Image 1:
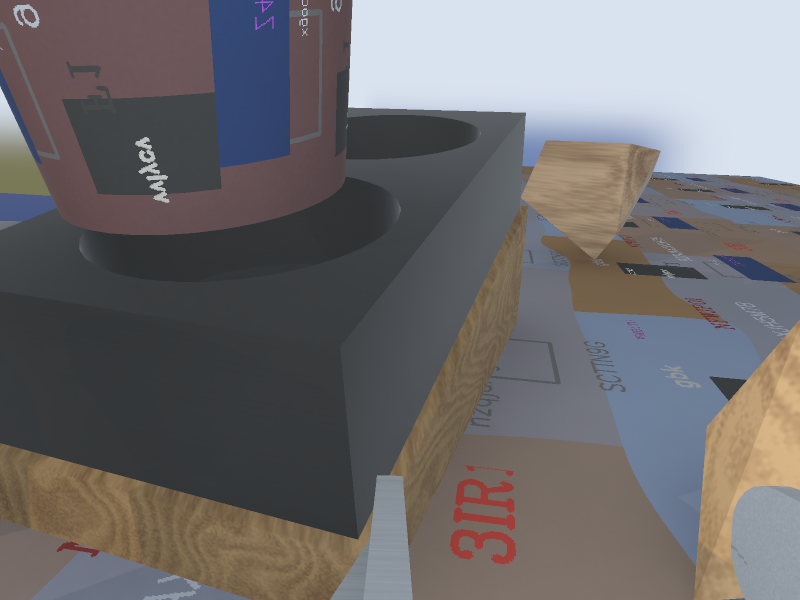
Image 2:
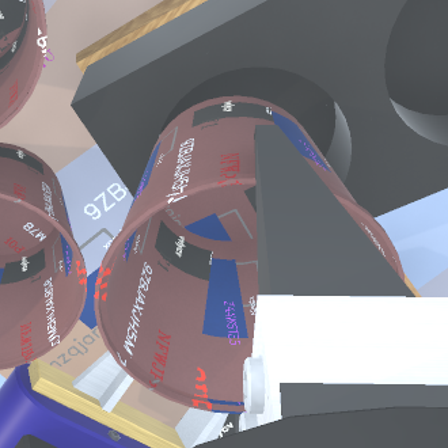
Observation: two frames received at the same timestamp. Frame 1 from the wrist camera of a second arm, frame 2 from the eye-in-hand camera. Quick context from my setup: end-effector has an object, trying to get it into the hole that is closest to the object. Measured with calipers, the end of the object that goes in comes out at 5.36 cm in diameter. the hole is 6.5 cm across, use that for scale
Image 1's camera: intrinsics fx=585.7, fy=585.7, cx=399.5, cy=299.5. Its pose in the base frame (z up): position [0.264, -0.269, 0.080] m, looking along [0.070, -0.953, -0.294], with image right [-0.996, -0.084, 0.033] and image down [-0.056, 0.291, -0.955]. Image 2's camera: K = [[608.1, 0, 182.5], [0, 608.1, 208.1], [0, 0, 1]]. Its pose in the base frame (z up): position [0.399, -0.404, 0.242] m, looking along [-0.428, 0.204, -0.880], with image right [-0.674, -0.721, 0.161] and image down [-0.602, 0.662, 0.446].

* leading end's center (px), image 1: (209, 185)
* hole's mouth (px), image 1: (247, 214)
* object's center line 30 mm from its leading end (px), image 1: (178, 16)
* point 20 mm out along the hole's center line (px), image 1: (232, 117)
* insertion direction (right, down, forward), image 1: [0.03, 0.88, 0.47]
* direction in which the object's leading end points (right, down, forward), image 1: [0.03, 0.88, 0.47]
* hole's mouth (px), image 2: (253, 161)
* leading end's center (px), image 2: (232, 174)
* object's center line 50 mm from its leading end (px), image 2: (243, 270)
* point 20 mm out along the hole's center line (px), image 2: (258, 192)
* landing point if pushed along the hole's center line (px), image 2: (231, 162)
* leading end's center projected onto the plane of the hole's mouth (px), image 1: (217, 223)

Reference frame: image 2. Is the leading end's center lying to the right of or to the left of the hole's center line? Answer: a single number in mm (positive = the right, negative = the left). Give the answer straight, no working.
-7.3
